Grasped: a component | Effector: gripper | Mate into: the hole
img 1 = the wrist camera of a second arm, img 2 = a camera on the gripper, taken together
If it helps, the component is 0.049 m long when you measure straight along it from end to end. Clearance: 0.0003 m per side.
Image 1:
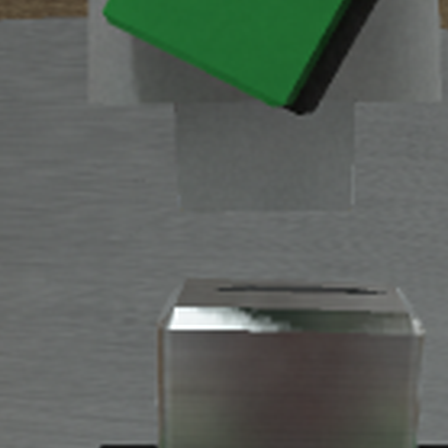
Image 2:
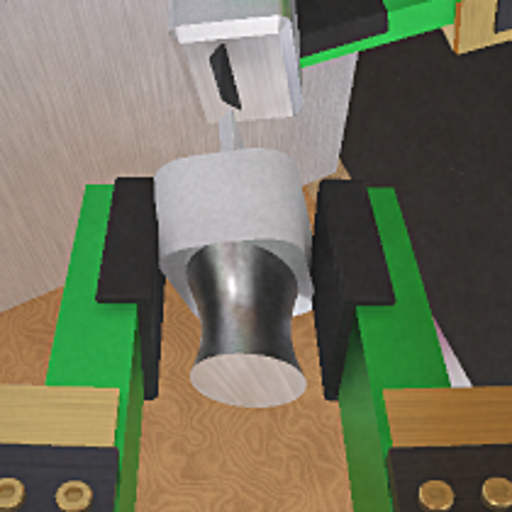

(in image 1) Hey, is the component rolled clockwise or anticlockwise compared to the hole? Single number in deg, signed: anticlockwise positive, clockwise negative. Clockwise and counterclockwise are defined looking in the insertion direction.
2
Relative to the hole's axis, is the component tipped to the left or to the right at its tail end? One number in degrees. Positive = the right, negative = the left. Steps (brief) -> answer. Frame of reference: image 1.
Leading end at (265,209)
10 mm back along its center line: (264,134)
If it were straight, that would be at (266,133)
The difference has a component of 1.9 px to the left
At about 7.87 px/mm, that's 1.9 / 7.87 = 0.2 mm
Its tail end leans asin(0.2 / 10) = 1° that way, so its leading end points to the right
So: -1
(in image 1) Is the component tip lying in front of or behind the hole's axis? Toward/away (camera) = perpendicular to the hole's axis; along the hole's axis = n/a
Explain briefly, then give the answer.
Image 1: leading end at (265,209), hole at (301,289)
Image 2: leading end at (233,137), hole at (224,79)
Let g be the gap along the axis, d the offset away from image 1's camera, and s the offset to the right in image 1
s ≈ -4.9 mm
In image 1 it looks 10.5 mm out along the axis: 0.98 g + 0.2 d = 10.5
In image 2 it looks 1.7 mm across the axis (right is positive): -0.99 d - 0.15 s = 1.7
Solving: g = 10.9 mm, d = -1.0 mm
So: In front
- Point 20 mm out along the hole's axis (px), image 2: (225,166)
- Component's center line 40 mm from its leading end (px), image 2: (247,333)
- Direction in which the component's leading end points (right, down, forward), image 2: [-0.04, -0.93, 0.36]
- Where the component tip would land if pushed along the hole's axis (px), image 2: (233,92)
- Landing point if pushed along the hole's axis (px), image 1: (264,289)
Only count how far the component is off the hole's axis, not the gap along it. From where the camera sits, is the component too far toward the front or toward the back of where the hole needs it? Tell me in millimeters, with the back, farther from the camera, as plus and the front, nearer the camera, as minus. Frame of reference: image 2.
+4.7 mm
